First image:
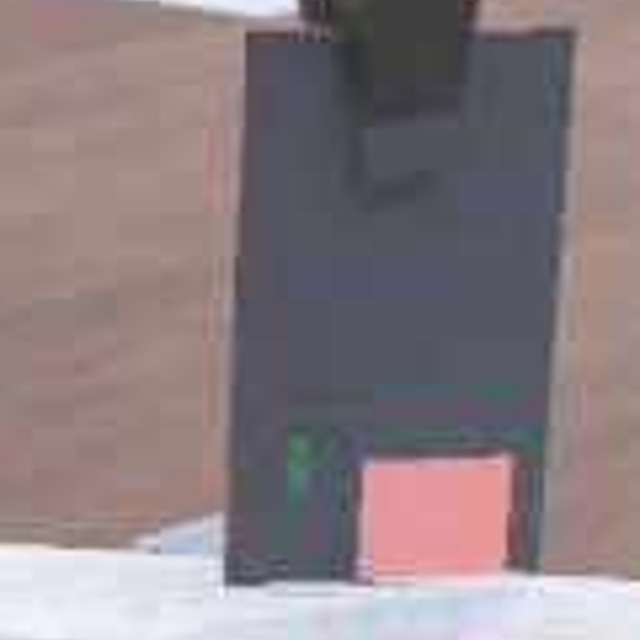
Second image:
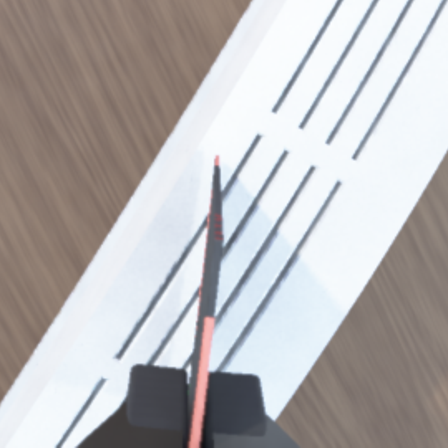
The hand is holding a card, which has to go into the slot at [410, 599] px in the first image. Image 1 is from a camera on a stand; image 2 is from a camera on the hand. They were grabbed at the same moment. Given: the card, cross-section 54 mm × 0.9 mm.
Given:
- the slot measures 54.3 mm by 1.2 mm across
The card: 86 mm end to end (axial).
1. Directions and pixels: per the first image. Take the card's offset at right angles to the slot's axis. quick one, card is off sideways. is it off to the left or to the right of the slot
to the left
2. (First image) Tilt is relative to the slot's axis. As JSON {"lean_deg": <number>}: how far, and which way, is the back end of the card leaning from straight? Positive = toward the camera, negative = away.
{"lean_deg": -5.4}
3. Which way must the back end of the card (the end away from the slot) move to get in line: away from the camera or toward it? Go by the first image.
Toward it
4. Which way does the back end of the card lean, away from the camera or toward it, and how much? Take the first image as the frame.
Away from the camera, 5.4 degrees.
